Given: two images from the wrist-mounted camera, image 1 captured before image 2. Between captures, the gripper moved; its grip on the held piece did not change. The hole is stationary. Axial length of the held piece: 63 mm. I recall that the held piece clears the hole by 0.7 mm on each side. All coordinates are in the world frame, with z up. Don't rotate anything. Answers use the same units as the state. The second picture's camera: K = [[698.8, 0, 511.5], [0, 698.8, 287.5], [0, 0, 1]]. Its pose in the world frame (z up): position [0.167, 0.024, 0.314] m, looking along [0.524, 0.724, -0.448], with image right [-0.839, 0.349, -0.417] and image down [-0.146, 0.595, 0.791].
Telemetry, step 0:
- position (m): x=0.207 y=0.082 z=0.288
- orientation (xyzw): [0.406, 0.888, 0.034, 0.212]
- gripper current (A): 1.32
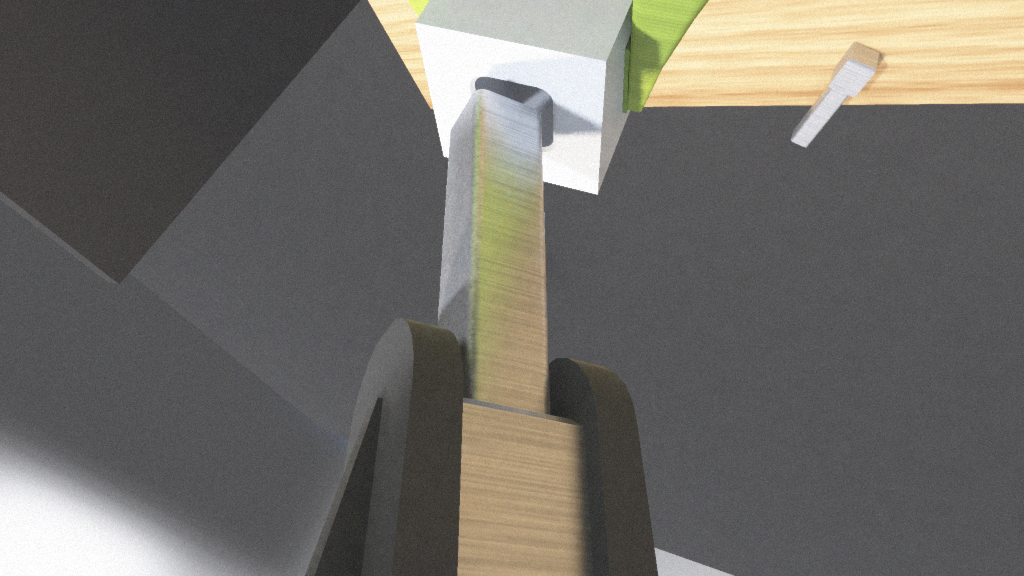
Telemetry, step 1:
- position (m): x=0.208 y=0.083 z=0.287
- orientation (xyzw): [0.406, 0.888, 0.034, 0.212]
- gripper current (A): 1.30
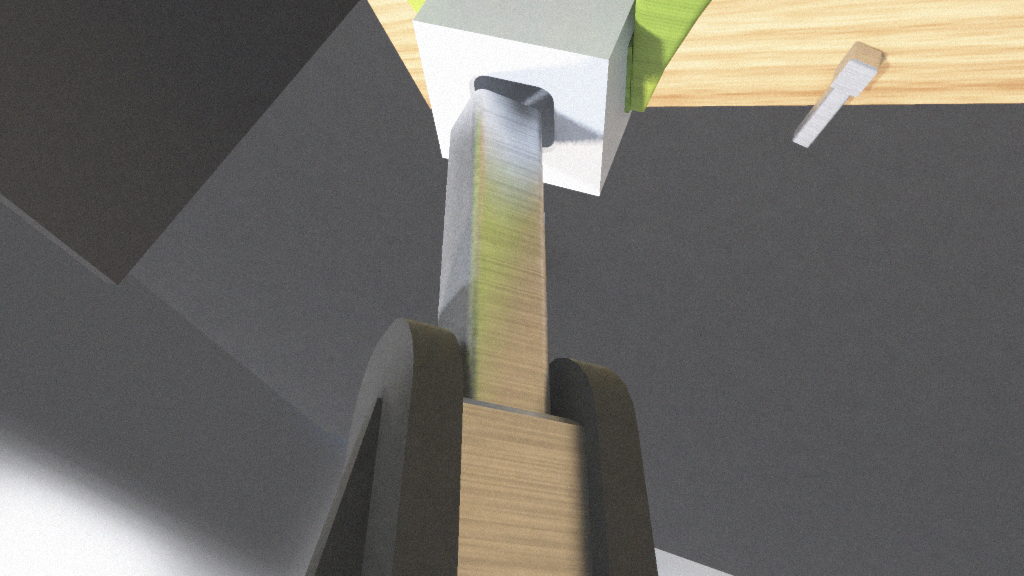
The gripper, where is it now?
x=0.208 y=0.083 z=0.287
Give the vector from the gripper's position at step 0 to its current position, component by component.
x=0.001 y=0.001 z=-0.001
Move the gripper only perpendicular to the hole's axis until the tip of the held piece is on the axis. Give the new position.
x=0.206 y=0.084 z=0.287
